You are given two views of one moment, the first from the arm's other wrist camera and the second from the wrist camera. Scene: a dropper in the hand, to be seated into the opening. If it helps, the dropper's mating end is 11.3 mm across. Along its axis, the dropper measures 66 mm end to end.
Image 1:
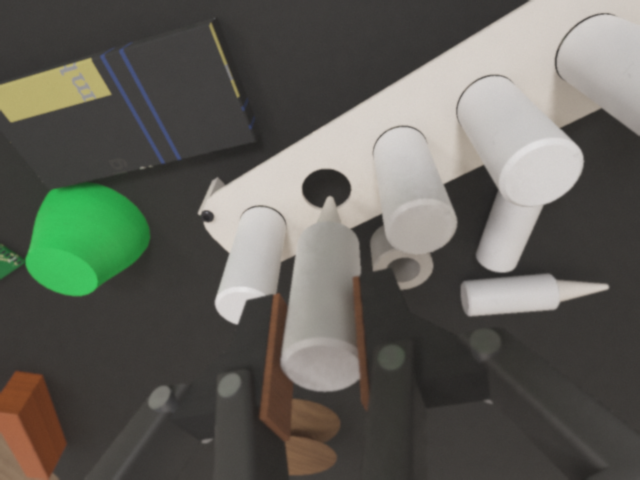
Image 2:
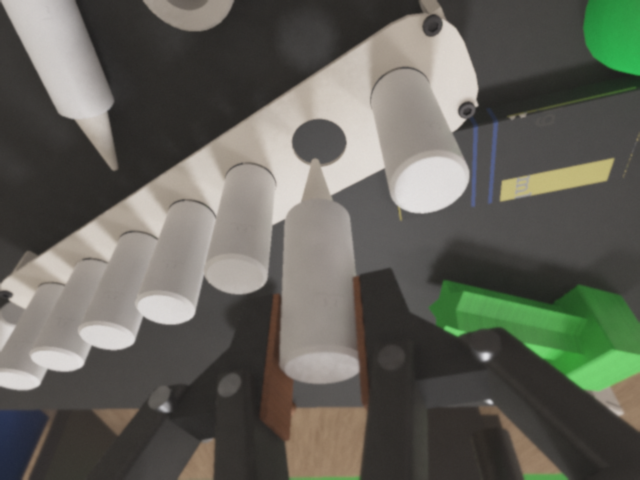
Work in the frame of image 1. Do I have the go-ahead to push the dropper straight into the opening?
Not yet. Tilt the dropper's rear end 3 degrees further from the camera, pivoting on its tip. Then push it straight in.
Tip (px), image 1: (330, 199)
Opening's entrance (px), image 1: (326, 190)
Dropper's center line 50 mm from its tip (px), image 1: (325, 311)
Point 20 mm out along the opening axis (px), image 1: (325, 225)
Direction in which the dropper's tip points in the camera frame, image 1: [0.04, -0.61, 0.79]
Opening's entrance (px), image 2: (319, 144)
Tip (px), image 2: (315, 161)
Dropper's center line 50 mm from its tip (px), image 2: (320, 301)
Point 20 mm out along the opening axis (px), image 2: (320, 183)
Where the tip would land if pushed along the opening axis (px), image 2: (315, 147)
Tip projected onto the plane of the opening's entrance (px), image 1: (330, 187)
